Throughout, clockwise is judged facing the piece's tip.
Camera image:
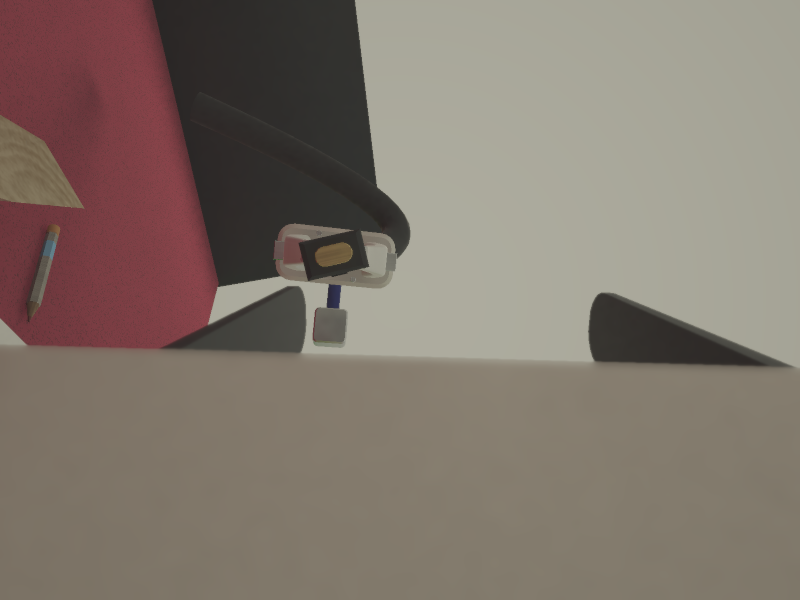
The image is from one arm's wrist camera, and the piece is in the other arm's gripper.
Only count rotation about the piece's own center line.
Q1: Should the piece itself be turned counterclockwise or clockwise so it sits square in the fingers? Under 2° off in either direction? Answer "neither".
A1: Clockwise
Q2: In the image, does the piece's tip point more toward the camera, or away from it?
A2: Toward
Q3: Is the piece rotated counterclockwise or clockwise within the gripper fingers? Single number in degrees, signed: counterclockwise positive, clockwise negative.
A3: 19
